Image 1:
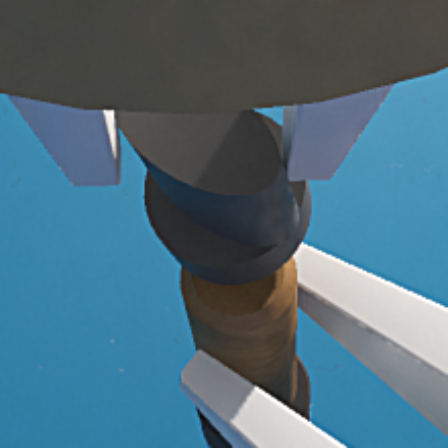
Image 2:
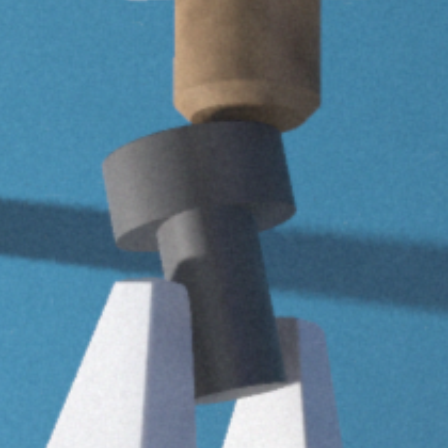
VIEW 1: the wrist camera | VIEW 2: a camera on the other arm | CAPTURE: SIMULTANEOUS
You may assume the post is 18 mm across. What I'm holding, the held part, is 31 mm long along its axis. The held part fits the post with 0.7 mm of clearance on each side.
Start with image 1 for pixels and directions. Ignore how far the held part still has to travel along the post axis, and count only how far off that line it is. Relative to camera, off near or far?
Far
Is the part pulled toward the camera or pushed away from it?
pushed
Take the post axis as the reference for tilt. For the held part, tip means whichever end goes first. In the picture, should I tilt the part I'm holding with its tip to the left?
Yes
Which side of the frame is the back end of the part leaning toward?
Left
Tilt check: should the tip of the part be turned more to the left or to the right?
left
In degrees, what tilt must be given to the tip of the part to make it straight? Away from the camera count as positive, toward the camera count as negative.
-8°
